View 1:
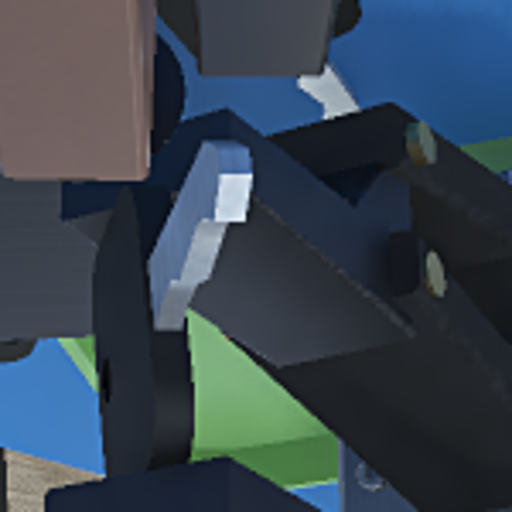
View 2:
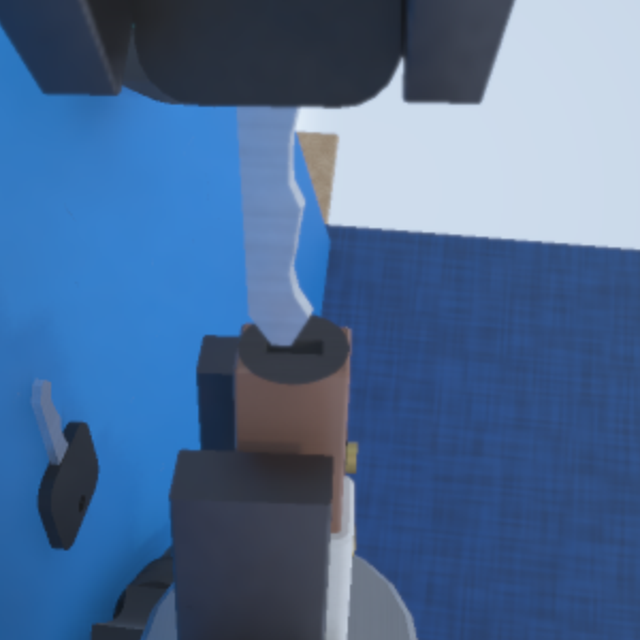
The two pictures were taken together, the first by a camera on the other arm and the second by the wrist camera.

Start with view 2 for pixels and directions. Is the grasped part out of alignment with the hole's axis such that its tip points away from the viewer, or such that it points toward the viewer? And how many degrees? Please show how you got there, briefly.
If it were straight, the grasped part would be seen about 51° from end-on
It's seen about 63° from end-on
Its rear end leans 63 - 51 = 12° away from the viewer, so its tip points toward the viewer
Answer: 12 degrees toward
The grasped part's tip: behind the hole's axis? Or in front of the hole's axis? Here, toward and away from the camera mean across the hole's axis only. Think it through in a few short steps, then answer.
View 2: tip at x=283, y=340, hole at x=294, y=346
View 1: tip at x=235, y=161, hole at x=81, y=92
Let g be the gap along the axis, d the offset away from view 2's camera, and s the offset to the right in view 2
s ≈ -1.1 mm
In view 2 it looks 0.6 mm out along the axis: 0.77 g + 0.64 d = 0.6
In view 1 it looks 9.0 mm across the axis (right is positive): -0.98 d - 0.21 s = 9.0
Solving: g = 8.2 mm, d = -8.9 mm
Answer: In front
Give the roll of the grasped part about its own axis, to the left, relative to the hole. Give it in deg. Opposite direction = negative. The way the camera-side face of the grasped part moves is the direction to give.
8
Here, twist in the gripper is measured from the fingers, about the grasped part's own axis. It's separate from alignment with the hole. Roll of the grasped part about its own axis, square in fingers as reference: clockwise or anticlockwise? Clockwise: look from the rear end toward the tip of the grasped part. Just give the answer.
Clockwise
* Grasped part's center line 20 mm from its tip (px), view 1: x=173, y=282
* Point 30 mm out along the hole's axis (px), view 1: x=107, y=316
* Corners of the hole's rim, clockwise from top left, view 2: x=265, y=338, x=323, y=341, x=322, y=355, x=263, y=352
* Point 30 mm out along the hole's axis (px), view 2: x=298, y=94
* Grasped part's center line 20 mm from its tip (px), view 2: x=274, y=139
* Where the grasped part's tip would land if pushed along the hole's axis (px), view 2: x=282, y=404
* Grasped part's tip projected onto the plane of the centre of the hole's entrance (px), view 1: x=237, y=88
